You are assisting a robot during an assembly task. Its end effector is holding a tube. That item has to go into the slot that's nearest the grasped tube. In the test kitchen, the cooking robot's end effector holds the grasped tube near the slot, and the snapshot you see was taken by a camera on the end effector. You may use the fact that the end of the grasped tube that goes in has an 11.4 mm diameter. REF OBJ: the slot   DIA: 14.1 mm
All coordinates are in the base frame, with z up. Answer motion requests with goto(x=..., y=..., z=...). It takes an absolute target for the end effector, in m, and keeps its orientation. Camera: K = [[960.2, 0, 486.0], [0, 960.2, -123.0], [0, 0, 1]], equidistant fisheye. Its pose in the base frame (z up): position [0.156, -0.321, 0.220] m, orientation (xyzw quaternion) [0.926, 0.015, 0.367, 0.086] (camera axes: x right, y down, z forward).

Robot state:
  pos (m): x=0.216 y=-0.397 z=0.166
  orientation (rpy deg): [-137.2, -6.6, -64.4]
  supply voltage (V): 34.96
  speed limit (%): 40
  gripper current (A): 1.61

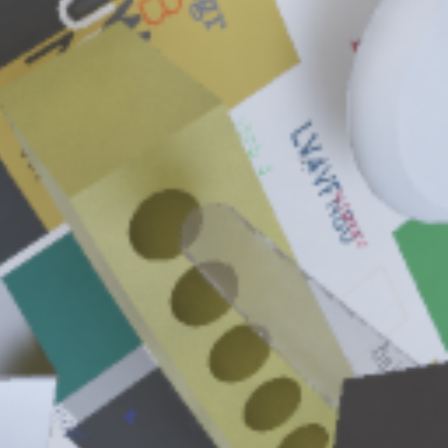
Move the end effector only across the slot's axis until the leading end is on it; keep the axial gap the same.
goto(x=0.212, y=-0.399, z=0.166)
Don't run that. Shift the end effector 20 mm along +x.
goto(x=0.236, y=-0.397, z=0.166)
